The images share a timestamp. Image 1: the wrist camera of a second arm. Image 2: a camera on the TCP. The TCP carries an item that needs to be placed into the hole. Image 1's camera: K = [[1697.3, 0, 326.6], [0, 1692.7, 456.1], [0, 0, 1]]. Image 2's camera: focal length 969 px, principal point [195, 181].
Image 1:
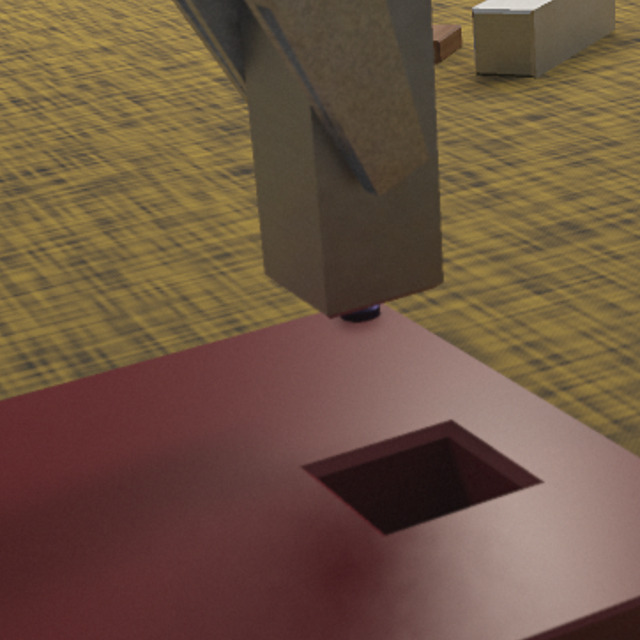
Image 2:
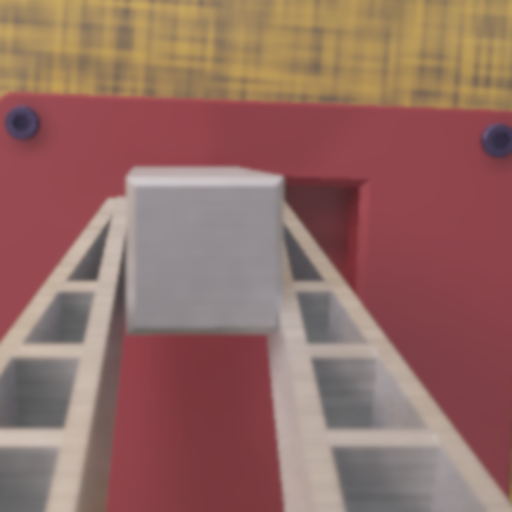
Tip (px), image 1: [353, 284]
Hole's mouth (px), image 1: [419, 474]
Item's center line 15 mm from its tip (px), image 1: [345, 172]
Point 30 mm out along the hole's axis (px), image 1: [400, 240]
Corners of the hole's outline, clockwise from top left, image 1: [315, 467], [447, 426], [528, 481], [388, 527]
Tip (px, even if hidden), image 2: [186, 220]
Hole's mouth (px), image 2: [306, 238]
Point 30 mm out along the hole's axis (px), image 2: [329, 257]
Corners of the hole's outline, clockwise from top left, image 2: [254, 183], [361, 187], [357, 294], [250, 290]
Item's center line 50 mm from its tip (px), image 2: [204, 254]
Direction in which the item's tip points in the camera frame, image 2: [-0.05, -0.03, 1.00]
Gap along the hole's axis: 17.4 mm
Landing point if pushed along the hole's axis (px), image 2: [187, 213]
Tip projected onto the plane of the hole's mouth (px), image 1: [364, 407]
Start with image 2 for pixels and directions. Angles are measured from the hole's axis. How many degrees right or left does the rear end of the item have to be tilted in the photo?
3° left.
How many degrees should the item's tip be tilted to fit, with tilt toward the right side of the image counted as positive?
3°
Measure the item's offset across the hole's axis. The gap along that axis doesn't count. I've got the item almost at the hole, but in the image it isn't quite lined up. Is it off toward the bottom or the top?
top
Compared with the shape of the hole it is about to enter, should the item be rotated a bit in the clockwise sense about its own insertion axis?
Yes
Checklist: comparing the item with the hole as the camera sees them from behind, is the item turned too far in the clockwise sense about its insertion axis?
No
